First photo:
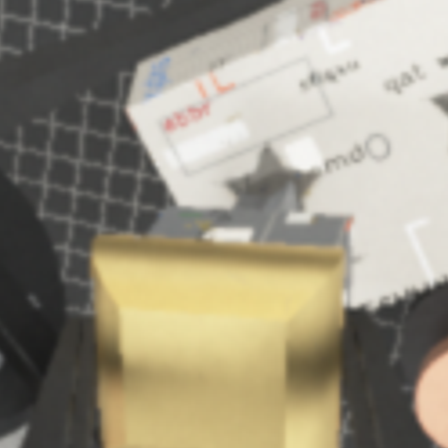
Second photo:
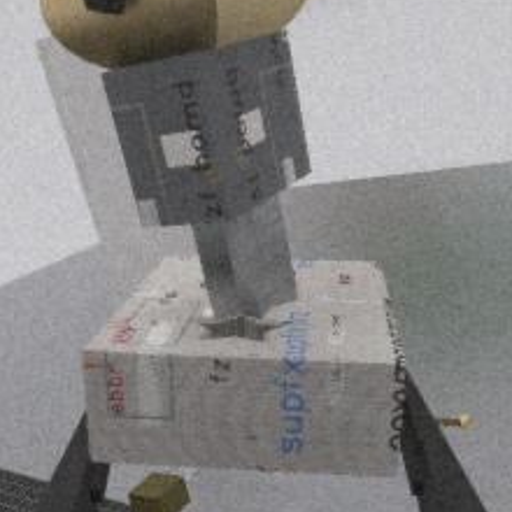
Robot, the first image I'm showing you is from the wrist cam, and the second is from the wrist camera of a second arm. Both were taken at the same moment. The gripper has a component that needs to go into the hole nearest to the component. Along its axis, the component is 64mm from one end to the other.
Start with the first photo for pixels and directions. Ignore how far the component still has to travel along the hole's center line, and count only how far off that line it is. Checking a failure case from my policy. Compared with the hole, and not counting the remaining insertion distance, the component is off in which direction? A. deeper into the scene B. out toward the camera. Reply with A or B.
A
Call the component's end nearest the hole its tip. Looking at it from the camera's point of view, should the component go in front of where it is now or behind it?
front
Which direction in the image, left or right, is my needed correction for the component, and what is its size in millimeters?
Left, 1.0 mm
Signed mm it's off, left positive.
-1.0 mm
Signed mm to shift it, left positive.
1.0 mm
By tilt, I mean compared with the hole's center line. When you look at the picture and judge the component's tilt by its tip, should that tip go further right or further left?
The tip should go further left.
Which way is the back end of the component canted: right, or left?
It's canted left.
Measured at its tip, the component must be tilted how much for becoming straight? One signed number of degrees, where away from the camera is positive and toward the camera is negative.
-9°
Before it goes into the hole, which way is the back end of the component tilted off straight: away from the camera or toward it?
The back end is tilted 9° toward the camera.
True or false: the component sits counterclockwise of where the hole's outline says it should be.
False.
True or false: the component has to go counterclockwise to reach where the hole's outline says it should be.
True.
